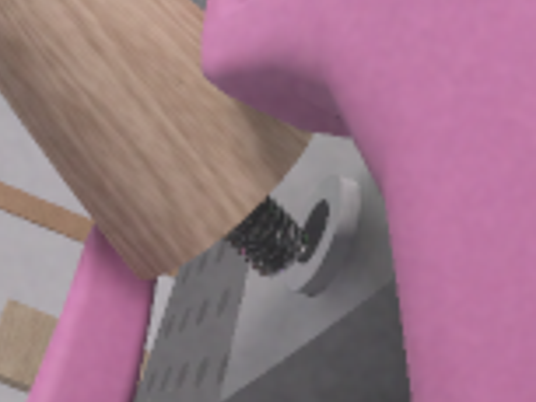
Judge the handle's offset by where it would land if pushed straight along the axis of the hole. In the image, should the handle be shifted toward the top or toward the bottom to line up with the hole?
Toward the top

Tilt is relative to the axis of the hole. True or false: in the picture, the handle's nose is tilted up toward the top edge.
False

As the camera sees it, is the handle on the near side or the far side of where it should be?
the near side

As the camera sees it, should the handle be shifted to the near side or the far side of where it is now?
the far side
